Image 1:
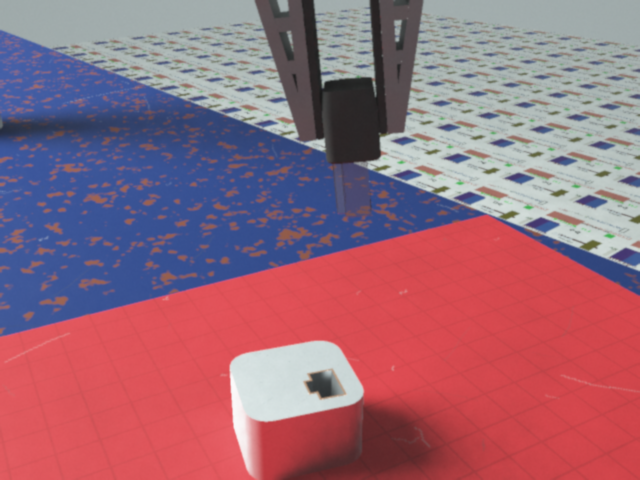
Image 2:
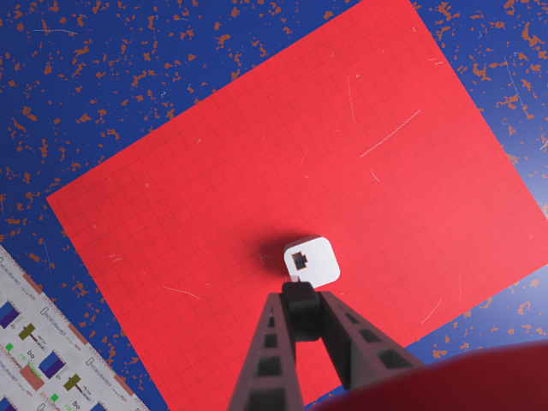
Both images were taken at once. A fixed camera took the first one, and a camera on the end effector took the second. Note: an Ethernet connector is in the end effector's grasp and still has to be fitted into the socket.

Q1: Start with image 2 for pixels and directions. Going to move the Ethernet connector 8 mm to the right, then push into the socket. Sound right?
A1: No. Swing the Ethernet connector's back end 6° to the left and 3° toward the top of the picture, pivoting on its leading end. Roll it 20° anticlockwise, as seen from its back end. Then make that move, and slide it straight in.
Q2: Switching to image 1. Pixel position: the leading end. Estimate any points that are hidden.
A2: (358, 209)
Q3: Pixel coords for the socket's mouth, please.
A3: (326, 383)
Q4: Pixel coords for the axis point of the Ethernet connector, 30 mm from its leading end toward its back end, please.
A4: (348, 94)
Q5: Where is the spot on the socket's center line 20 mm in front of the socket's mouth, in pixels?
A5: (326, 326)
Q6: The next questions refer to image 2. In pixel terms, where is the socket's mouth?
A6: (298, 261)
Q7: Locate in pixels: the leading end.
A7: (291, 286)
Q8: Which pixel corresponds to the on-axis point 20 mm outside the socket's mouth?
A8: (301, 268)
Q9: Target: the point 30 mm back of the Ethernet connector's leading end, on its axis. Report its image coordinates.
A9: (303, 318)
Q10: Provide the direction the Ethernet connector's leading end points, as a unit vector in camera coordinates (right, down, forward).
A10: [-0.08, -0.05, 1.00]
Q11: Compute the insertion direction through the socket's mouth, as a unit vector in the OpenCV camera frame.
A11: [0.03, 0.00, 1.00]
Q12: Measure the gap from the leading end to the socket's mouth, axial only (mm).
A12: 57 mm
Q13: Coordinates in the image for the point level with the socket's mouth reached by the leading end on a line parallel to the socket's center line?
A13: (287, 260)
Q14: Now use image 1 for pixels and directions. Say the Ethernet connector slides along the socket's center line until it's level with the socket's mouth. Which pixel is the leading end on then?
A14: (354, 385)
